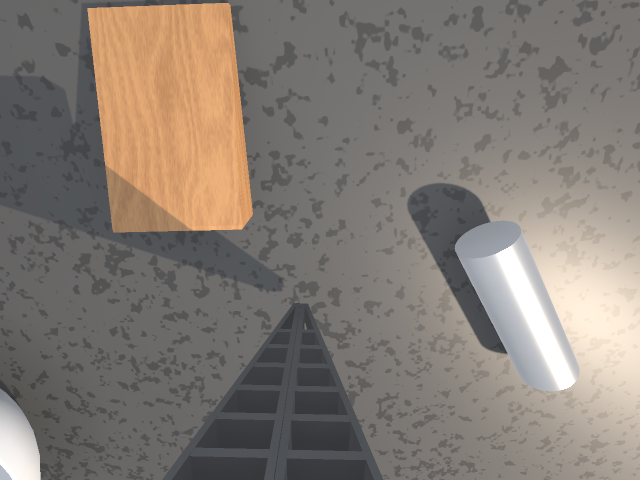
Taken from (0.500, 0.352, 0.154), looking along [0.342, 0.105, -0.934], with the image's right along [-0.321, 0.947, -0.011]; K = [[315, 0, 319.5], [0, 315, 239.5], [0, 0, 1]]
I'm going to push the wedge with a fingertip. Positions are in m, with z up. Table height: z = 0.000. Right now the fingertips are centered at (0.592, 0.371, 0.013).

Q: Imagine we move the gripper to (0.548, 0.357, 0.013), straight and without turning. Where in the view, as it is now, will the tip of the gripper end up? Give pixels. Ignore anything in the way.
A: (300, 227)

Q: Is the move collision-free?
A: Yes.

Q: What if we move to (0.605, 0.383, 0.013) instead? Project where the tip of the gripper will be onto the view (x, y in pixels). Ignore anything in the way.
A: (314, 336)

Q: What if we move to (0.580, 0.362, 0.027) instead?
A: (286, 301)

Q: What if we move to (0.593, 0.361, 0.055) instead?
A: (267, 366)

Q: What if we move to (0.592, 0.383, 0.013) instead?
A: (321, 316)

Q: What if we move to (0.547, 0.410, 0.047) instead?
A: (423, 294)
